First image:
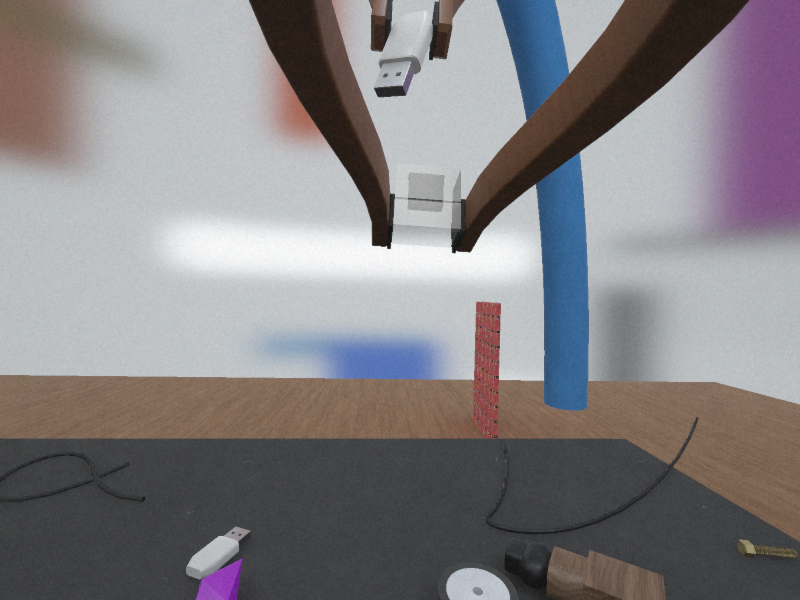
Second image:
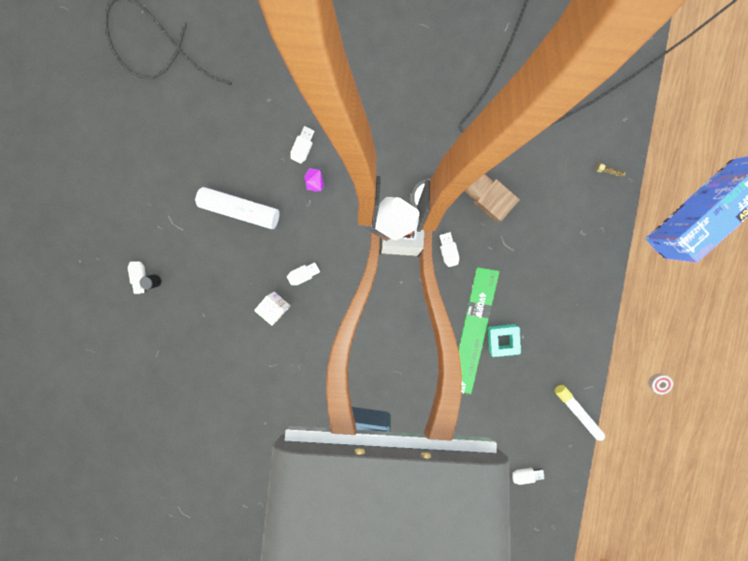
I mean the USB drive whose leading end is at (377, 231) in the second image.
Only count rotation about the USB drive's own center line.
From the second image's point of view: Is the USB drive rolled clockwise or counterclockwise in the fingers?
Clockwise
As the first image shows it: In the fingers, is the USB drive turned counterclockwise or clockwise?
Counterclockwise
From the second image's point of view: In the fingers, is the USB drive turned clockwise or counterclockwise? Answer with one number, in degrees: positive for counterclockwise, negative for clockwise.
-24
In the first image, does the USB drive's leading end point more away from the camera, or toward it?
Toward
